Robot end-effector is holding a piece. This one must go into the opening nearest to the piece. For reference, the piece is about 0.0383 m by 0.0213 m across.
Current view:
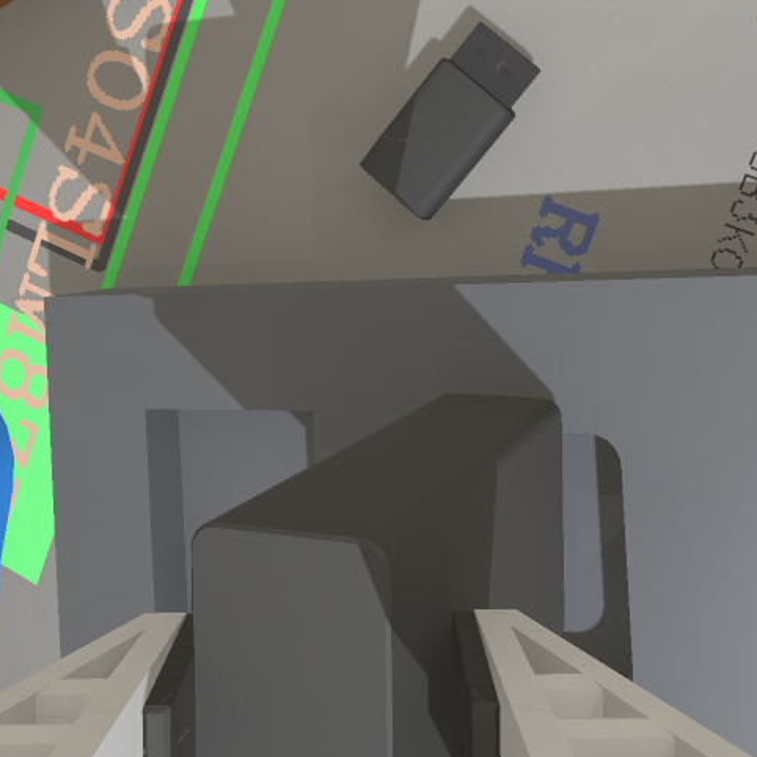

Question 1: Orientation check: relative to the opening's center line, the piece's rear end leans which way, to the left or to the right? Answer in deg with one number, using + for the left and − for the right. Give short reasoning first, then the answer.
Tip at x=498, y=513
50 mm back along its center line: x=387, y=627
If it were straight, that would be at x=404, y=628
The difference has a component of 17.3 px to the left
At about 8.08 px/mm, that's 17.3 / 8.08 = 2.1 mm
Its rear end leans asin(2.1 / 50) = 2° that way, so its tip points to the right
Final answer: 2
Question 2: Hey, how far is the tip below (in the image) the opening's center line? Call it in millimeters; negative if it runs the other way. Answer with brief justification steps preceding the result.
Tip at x=498, y=513, opening at x=545, y=565
Gap along the axis ≈ 2.0 mm
Pushed straight in, it lands at x=501, y=509
Its miss has a component of 50.8 px toward the top of the picture
Scale that way ≈ 6.13 px/mm
Offset = 50.8 / 6.13 = 8.3 mm
Final answer: -8.3
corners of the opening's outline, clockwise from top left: x=461, y=431, x=619, y=434, x=634, y=706, x=475, y=690
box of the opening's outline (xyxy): [461, 431, 634, 706]
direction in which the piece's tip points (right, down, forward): [0.38, 0.00, 0.93]
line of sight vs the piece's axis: 22°
